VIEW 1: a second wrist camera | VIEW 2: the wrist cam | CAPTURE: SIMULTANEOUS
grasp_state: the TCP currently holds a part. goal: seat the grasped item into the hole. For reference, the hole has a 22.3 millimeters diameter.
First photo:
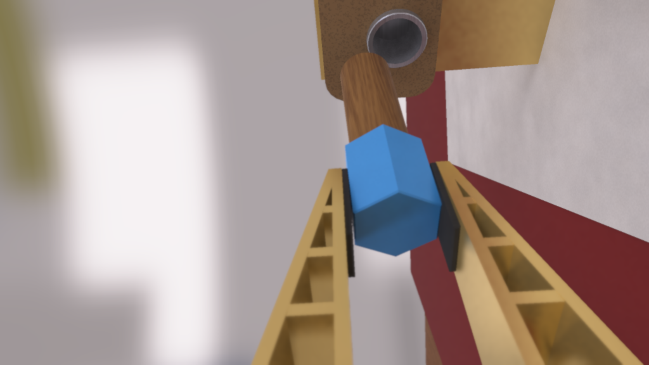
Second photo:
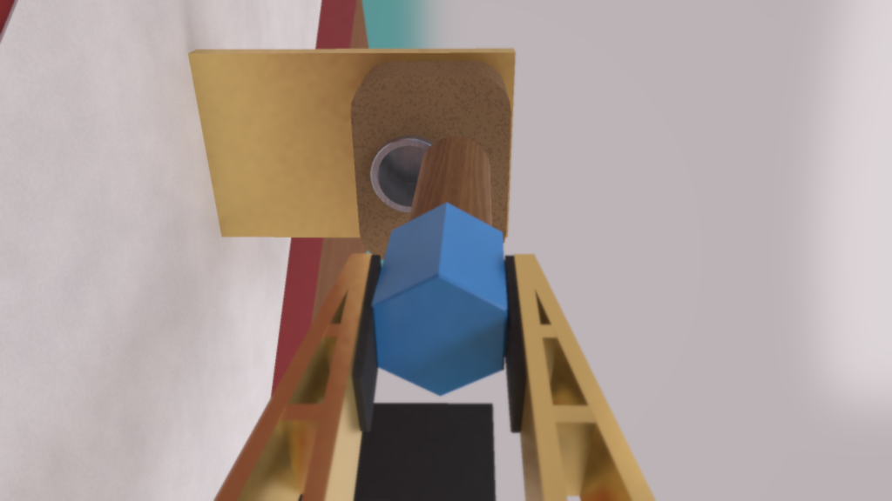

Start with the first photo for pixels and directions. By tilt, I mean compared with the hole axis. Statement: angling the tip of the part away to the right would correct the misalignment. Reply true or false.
true

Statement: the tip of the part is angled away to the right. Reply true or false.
false

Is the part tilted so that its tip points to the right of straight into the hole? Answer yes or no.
no

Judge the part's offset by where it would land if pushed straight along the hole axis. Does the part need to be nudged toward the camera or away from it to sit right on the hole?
Toward it

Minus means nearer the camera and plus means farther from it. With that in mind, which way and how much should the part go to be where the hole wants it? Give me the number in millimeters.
-4.7 mm

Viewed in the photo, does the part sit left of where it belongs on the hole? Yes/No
Yes
